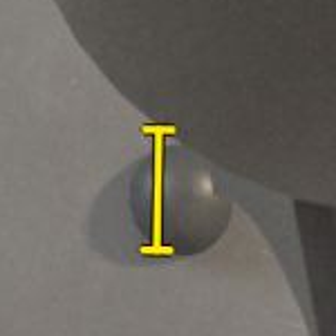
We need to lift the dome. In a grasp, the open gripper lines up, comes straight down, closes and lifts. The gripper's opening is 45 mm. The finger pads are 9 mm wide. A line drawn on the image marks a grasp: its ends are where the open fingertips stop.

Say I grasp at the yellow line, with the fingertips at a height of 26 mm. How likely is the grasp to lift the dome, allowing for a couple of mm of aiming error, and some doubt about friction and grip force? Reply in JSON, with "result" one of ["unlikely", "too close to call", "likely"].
{"result": "unlikely"}
